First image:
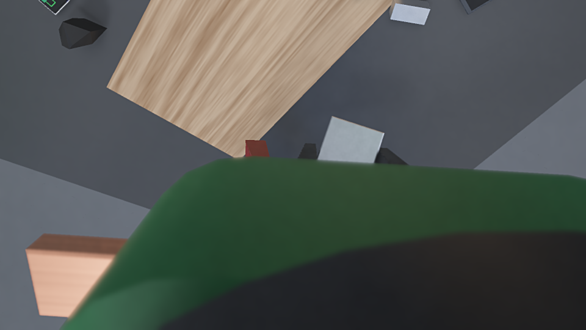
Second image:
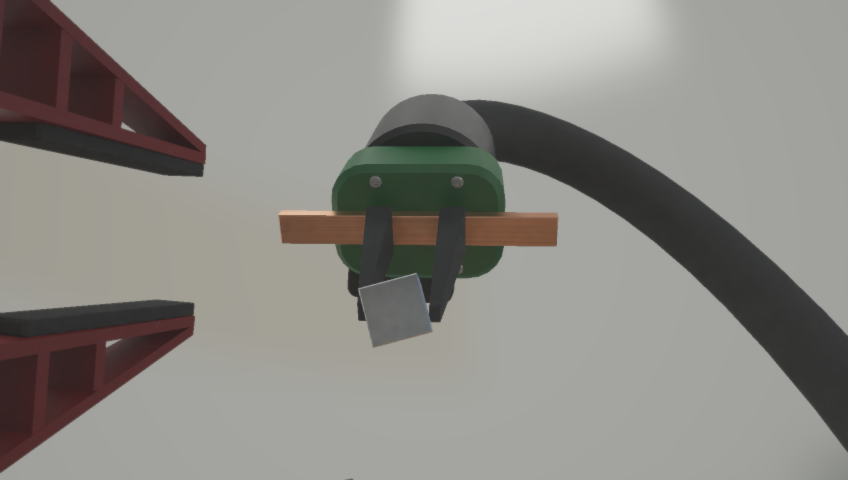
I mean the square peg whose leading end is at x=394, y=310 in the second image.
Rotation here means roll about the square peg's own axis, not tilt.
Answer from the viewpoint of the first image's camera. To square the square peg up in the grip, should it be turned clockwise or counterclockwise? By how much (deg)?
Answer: 16 degrees counterclockwise
